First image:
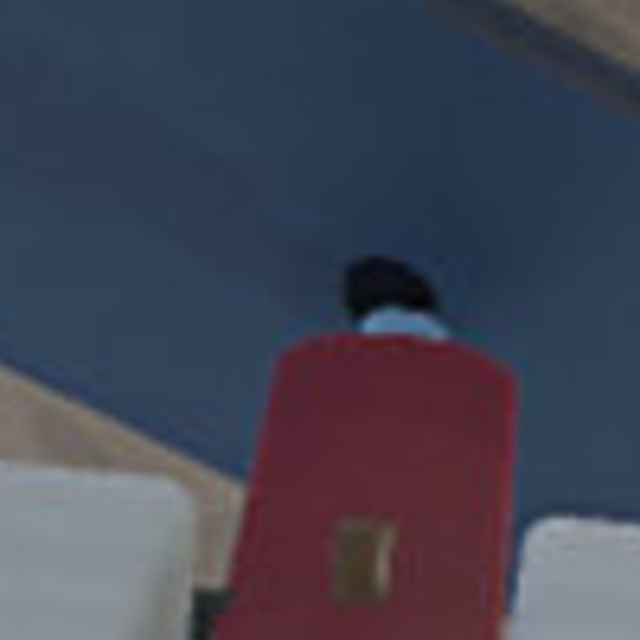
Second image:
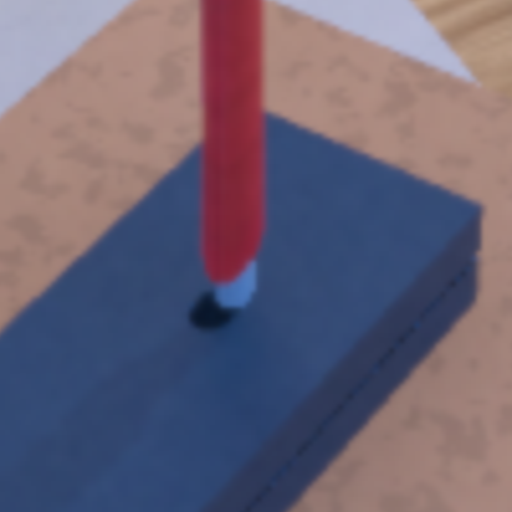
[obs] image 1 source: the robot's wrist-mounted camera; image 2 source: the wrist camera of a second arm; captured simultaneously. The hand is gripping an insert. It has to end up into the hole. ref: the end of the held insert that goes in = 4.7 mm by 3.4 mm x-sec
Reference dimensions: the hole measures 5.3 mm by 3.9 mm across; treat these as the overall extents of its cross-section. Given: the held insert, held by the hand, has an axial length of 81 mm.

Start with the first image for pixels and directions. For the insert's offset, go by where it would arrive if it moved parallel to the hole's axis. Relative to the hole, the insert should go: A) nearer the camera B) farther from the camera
A
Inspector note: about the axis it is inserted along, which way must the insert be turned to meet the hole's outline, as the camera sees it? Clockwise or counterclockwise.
clockwise
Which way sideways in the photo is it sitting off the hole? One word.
right
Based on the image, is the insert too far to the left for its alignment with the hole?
No
